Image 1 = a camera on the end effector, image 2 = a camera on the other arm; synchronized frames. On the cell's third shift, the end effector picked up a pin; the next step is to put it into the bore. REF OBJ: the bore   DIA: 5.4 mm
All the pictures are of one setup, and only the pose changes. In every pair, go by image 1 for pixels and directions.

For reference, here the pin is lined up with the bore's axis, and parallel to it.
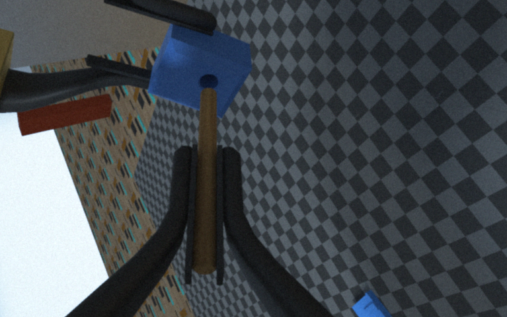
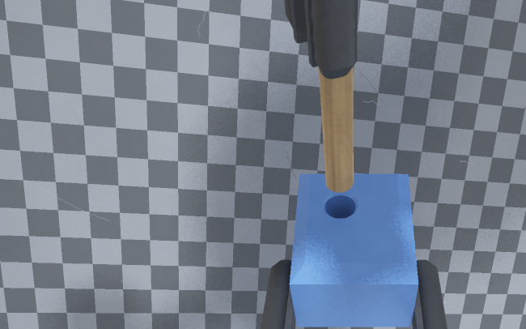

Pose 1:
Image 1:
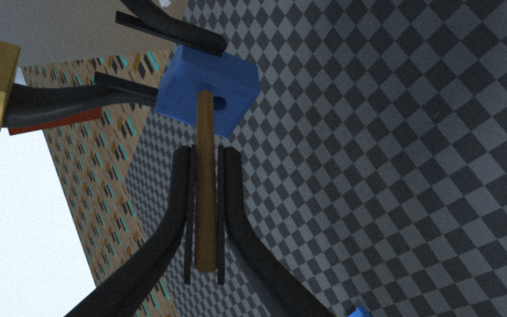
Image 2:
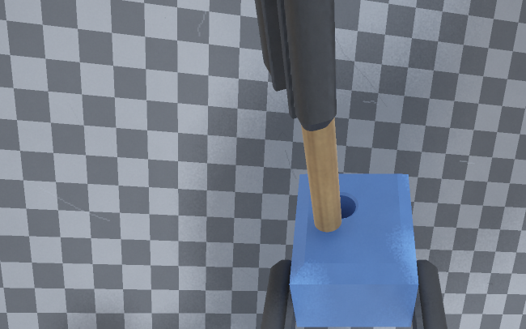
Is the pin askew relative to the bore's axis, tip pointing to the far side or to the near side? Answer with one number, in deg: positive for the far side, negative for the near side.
+1
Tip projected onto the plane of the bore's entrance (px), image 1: [205, 93]
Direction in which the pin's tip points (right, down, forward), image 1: [0.00, -0.67, 0.74]

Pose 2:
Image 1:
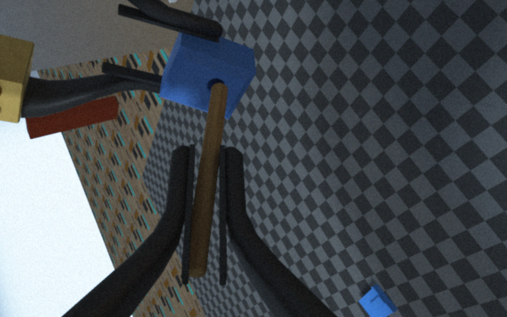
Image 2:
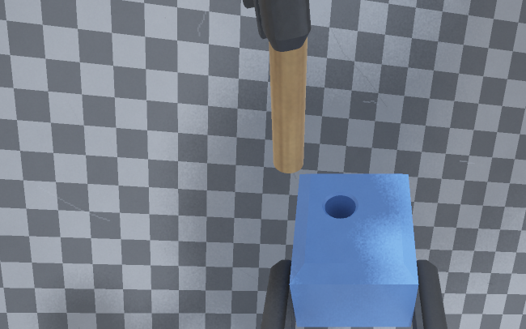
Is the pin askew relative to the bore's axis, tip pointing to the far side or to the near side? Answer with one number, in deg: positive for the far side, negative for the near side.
-4
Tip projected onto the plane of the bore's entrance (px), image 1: [219, 65]
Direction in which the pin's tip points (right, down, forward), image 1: [0.12, -0.74, 0.66]

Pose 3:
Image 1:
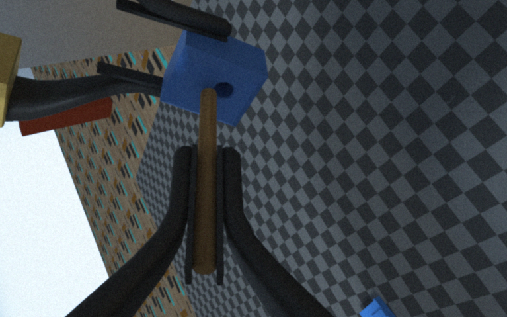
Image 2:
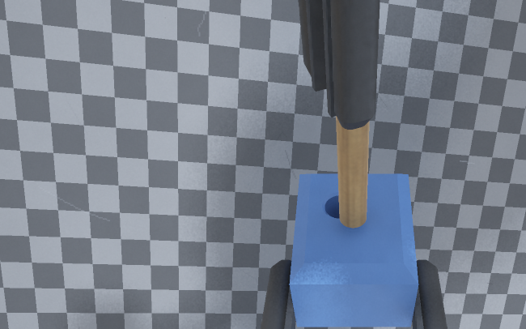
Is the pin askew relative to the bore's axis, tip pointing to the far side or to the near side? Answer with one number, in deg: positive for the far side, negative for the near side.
0
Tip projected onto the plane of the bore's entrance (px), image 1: [208, 92]
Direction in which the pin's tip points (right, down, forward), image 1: [0.02, -0.69, 0.72]
